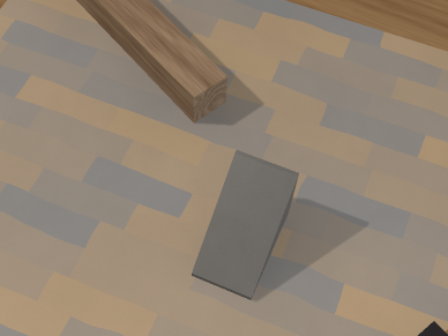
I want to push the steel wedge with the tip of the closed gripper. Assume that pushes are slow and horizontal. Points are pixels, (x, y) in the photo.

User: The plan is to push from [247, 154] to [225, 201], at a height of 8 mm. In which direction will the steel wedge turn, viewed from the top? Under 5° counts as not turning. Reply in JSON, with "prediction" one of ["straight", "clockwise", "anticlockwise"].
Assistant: {"prediction": "anticlockwise"}

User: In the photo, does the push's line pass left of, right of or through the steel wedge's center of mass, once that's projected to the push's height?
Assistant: Left of it

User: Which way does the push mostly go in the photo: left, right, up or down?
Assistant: down
